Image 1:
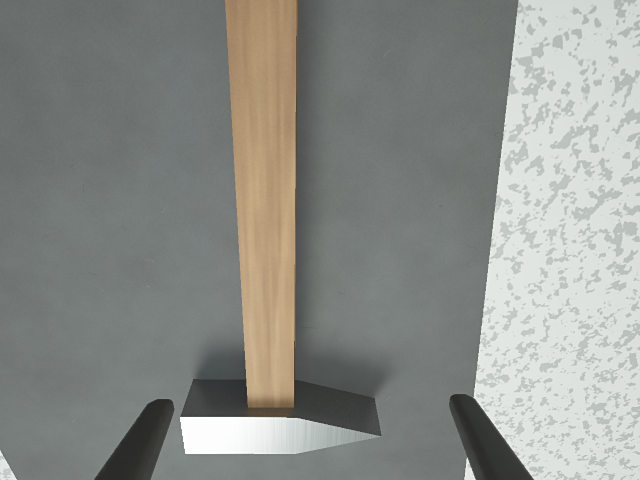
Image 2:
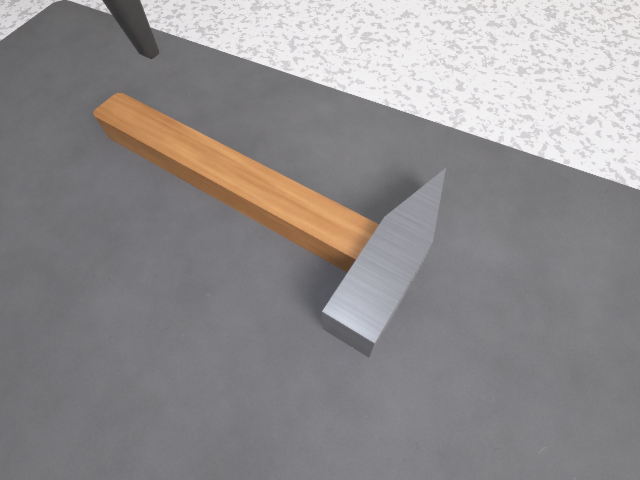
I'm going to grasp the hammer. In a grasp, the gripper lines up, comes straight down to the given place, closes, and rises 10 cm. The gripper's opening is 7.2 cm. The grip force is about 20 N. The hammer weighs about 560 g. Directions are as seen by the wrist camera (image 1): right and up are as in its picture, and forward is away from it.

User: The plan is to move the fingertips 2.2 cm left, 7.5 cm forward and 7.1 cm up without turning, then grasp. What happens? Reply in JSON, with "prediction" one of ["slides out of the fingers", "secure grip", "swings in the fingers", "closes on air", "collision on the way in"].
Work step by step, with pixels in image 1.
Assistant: Open fingertips: [182, 176] and [346, 175]
Their height above the table: 0.9 cm
Way in: clear.
The fingers overlap it by 1.2 cm from their tips.
Width at the pads: 2.4 cm
Once gripped, the pads press on it head-on.
Weight: about 560 g
Center of mass: [266, 399], 12.7 cm horizontally from the middle of where it's gripped
That's more twist than the pads can resist.
Answer: {"prediction": "swings in the fingers"}

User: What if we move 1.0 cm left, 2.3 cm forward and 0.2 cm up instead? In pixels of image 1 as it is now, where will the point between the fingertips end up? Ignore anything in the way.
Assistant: [281, 368]

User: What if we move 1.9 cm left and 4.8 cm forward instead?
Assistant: [263, 354]
